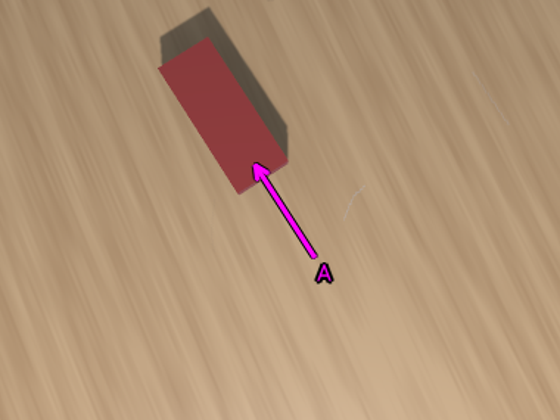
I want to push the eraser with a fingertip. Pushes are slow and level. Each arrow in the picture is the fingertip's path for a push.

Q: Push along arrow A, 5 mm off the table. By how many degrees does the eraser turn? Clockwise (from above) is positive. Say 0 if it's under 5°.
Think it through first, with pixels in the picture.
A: The push goes from (314, 256) to (255, 165).
In the picture, it goes mostly up.
The center of mass is at (223, 116).
The push's line passes through the center of mass.
Pushing up, through the center of mass, slides it with almost no turn.
Answer: 0
